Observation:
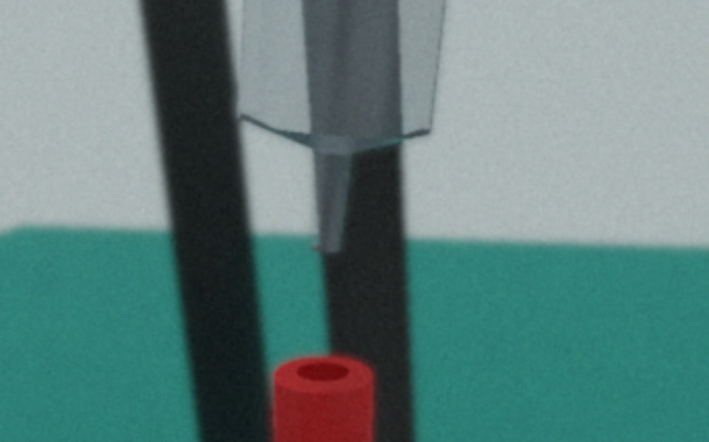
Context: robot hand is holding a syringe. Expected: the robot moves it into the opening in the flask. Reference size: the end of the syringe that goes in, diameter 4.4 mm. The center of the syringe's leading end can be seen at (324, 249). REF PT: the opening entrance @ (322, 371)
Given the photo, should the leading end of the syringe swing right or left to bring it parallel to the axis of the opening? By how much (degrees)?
Right, 5 degrees

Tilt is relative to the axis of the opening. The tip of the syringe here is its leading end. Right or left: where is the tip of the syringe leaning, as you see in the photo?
left

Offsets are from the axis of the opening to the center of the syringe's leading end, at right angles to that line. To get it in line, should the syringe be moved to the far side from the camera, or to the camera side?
To the far side from the camera, 5.3 mm.

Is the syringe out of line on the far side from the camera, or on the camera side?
On the camera side, 5.3 mm.
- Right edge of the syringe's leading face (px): (339, 250)
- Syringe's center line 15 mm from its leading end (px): (335, 117)
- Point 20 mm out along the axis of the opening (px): (322, 215)
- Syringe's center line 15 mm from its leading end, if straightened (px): (324, 116)
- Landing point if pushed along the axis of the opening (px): (324, 387)
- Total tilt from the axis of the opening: 5 degrees
